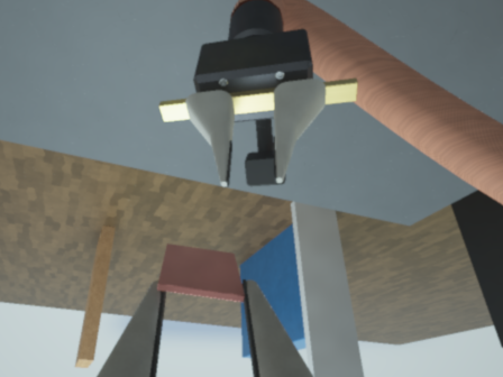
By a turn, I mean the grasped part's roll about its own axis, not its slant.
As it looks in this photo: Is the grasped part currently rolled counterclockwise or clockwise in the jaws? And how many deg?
Clockwise, 9.2°
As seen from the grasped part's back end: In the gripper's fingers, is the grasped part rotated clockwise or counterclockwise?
Clockwise
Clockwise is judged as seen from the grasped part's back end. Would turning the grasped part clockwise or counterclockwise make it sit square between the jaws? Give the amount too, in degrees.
Counterclockwise, 9.2°
